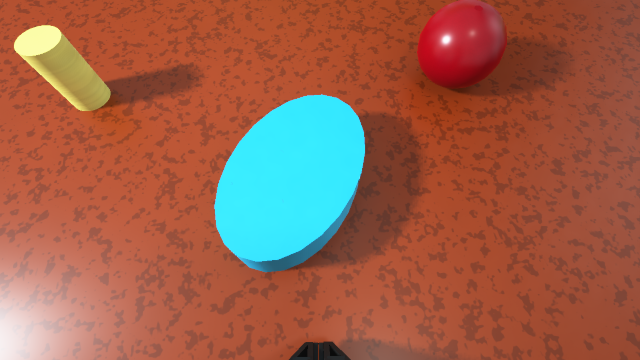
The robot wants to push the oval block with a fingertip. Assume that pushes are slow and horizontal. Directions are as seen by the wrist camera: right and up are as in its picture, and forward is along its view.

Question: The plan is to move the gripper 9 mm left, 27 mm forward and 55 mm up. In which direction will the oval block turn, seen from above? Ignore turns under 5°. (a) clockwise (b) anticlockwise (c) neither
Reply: c
